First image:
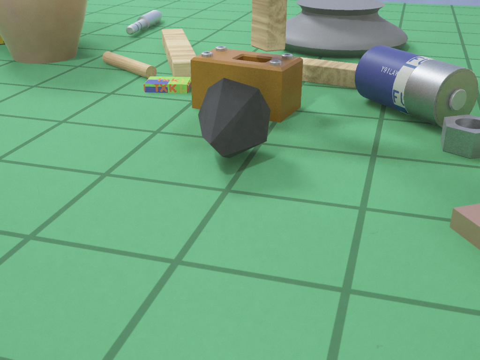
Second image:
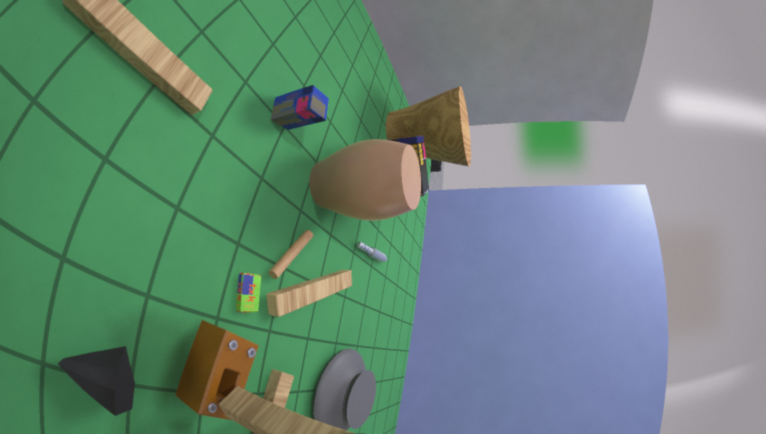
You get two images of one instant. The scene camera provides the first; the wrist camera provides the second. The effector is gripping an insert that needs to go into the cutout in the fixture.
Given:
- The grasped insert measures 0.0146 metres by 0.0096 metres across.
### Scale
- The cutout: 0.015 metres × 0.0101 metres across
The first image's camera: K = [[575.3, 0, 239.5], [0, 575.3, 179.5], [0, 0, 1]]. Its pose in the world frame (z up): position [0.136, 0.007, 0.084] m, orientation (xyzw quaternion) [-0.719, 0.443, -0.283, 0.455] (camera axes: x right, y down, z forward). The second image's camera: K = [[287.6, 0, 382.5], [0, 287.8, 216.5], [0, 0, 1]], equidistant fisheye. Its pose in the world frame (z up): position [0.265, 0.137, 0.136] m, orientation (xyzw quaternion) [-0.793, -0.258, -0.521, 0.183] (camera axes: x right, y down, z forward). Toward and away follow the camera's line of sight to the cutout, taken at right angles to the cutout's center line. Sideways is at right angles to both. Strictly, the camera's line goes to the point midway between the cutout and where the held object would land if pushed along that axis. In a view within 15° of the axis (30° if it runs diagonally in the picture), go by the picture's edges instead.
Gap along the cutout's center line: 5 mm
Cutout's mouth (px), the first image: (253, 58)
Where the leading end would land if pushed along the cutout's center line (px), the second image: (225, 397)
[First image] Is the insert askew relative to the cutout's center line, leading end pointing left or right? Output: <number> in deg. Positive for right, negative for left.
-0.6
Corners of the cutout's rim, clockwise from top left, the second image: (225, 368), (239, 373), (231, 400), (216, 396)
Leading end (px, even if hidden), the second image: (231, 400)
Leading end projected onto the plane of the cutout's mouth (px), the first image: (267, 59)
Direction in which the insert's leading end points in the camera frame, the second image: [-0.93, 0.00, 0.36]
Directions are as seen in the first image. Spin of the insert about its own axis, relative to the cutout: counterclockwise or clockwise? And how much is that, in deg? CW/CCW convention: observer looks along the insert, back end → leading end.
Clockwise, 36.9°
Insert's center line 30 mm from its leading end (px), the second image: (279, 425)
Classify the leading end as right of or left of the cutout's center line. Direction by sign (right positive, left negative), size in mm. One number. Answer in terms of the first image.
6
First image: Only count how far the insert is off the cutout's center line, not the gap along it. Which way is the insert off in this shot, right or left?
It's off to the right.
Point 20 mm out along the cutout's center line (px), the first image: (253, 12)
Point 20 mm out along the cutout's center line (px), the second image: (255, 399)
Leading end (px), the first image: (267, 48)
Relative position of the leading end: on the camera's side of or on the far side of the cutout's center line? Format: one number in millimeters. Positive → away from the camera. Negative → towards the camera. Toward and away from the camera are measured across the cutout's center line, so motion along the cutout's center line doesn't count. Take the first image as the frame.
-2
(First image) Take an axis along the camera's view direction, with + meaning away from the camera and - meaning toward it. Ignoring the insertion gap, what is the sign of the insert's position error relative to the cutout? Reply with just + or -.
-
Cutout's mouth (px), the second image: (228, 384)
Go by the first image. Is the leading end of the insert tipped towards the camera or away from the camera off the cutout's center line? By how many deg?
Towards, 2.0°
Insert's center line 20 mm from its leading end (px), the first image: (269, 1)
